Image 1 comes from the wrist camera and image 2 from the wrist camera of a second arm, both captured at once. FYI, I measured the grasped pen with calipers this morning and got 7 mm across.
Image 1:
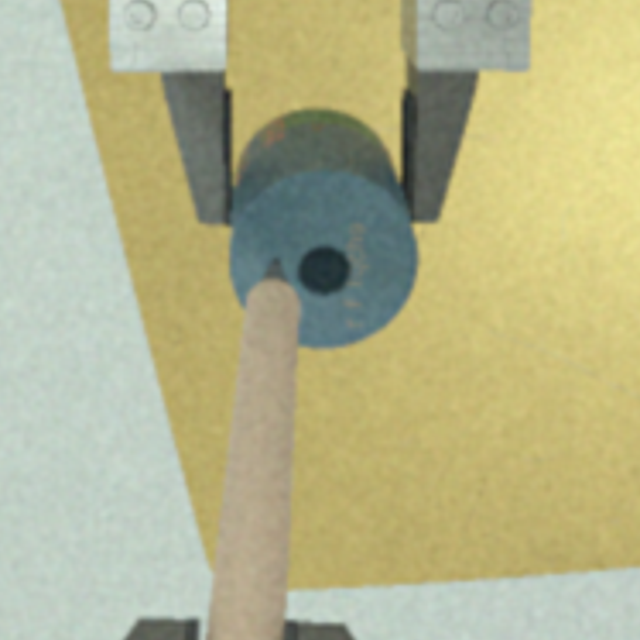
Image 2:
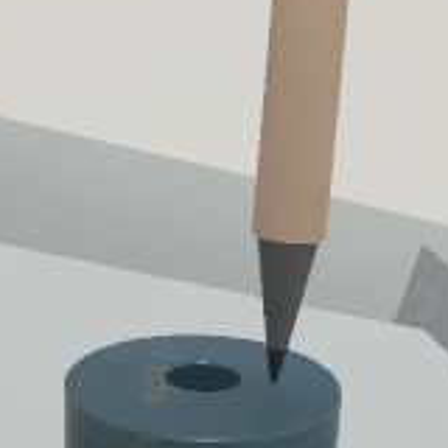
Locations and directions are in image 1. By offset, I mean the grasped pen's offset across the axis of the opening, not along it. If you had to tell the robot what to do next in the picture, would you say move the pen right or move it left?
I'd say move it right.
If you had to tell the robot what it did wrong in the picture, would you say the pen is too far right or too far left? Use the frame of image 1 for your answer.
I'd say it's too far left.
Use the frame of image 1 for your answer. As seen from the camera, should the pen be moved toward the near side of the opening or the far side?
far
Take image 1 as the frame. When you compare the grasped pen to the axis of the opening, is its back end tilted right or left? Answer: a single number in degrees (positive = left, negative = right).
2
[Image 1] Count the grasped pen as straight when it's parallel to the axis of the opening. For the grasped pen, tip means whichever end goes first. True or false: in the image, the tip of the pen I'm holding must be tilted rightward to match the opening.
False
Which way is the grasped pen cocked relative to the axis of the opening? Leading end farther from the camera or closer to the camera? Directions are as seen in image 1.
Closer
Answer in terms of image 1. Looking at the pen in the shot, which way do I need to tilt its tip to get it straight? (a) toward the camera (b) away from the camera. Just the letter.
b
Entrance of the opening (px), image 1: (324, 271)
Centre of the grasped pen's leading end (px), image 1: (276, 259)
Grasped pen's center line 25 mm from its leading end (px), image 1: (269, 339)
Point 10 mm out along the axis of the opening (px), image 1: (327, 298)
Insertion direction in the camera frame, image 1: [0.02, -0.34, 0.94]
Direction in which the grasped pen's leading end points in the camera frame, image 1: [0.06, -0.37, 0.93]
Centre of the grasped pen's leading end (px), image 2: (273, 381)
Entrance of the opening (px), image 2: (203, 375)
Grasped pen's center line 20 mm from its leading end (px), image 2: (293, 180)
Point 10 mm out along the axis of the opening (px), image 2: (207, 280)
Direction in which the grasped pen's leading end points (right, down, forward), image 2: [-0.08, 0.98, 0.21]
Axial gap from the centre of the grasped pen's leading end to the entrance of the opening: 0.5 mm
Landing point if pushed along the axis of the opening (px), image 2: (273, 386)
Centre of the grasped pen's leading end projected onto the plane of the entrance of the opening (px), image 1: (276, 258)
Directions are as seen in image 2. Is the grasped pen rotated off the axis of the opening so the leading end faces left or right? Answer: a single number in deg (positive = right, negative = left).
-2
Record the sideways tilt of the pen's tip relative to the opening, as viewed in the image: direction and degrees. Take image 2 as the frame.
Left, 2°
